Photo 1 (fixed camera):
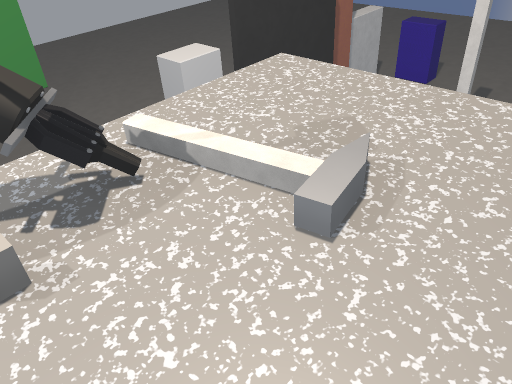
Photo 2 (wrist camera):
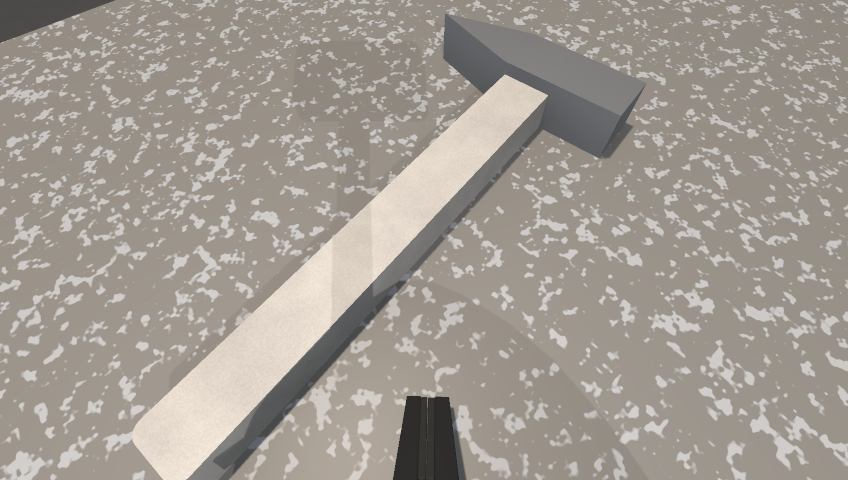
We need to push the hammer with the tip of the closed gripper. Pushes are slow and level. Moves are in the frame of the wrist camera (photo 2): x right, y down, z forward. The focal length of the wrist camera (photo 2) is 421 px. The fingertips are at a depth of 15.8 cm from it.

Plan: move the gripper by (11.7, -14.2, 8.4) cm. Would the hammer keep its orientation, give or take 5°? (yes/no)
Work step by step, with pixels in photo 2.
The push goes from (427, 409) to (629, 103).
In photo 2, it goes mostly up.
The center of mass is at (529, 99). Projected to the push's height, it's at (528, 103).
The push's line passes right of the center of mass.
Pushing up, right of the center of mass, turns it counterclockwise.
Answer: no

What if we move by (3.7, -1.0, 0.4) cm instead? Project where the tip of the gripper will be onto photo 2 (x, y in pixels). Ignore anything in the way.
(523, 379)

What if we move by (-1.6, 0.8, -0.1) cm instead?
(384, 432)

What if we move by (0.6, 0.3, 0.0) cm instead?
(442, 417)
